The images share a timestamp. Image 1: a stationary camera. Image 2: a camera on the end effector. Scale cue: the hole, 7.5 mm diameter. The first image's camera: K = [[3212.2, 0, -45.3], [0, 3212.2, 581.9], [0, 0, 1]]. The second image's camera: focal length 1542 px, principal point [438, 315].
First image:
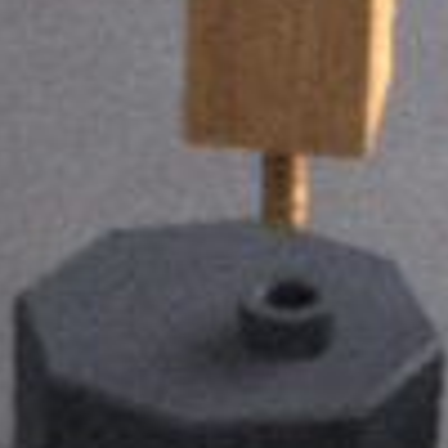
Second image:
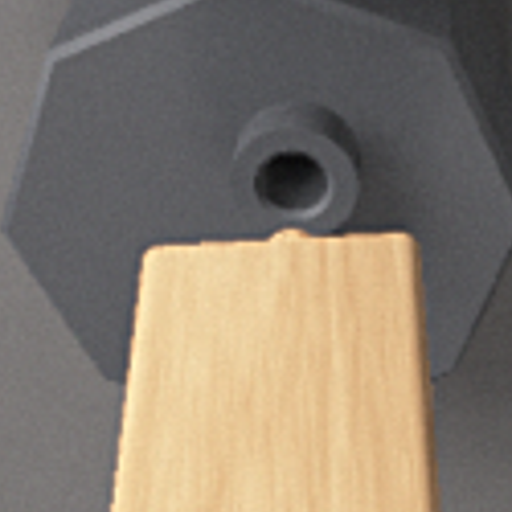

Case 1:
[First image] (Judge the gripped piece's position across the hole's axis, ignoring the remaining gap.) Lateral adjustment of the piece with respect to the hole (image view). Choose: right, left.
Right
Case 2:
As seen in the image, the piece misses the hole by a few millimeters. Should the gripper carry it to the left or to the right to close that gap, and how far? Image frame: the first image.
To the right, 1.6 mm
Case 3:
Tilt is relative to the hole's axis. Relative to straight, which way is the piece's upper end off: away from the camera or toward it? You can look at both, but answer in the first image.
Its upper end is off toward the camera.
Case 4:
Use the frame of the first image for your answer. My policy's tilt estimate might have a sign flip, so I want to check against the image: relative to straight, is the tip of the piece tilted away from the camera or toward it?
The tip is tilted away from the camera.
